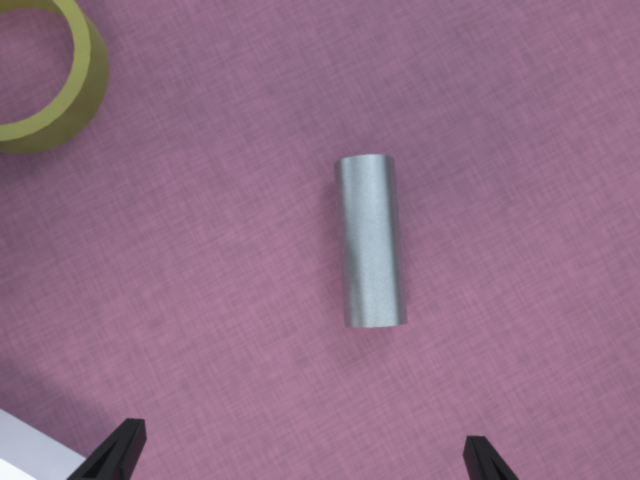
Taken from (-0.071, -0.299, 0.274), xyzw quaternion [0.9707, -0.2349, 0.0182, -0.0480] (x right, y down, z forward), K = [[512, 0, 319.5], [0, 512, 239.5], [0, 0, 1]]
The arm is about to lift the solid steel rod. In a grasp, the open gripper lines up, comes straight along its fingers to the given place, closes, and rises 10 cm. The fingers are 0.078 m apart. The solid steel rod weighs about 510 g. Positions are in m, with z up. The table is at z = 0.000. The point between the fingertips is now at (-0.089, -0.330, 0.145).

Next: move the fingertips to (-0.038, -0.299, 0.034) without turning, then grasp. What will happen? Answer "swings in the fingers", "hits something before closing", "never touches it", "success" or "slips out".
never touches it

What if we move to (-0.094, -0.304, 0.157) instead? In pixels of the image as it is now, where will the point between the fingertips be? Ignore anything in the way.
(231, 358)

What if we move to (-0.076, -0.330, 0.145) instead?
(351, 413)

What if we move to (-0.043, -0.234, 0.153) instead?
(294, 6)

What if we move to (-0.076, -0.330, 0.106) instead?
(342, 384)

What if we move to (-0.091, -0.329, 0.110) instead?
(299, 406)

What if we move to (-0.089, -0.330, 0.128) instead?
(306, 420)
